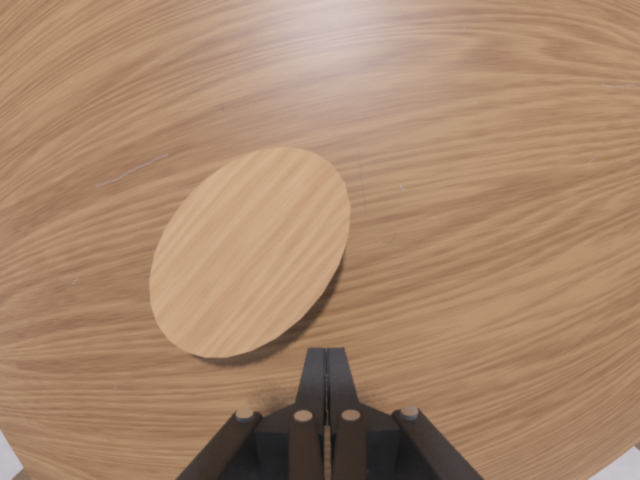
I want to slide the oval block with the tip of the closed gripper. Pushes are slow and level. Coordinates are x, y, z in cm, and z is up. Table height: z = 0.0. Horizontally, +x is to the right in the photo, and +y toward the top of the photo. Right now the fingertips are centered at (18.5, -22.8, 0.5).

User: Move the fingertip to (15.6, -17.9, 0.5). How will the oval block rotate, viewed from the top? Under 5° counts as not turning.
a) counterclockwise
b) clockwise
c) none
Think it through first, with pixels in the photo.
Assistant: The push goes from (326, 371) to (248, 250).
In the photo, it goes mostly up.
The center of mass is at (246, 255).
The push's line passes through the center of mass.
Pushing up, through the center of mass, slides it with almost no turn.
Answer: c

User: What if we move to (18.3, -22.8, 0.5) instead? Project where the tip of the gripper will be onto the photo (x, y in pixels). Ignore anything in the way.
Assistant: (321, 371)

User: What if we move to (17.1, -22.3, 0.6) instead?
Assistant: (291, 361)
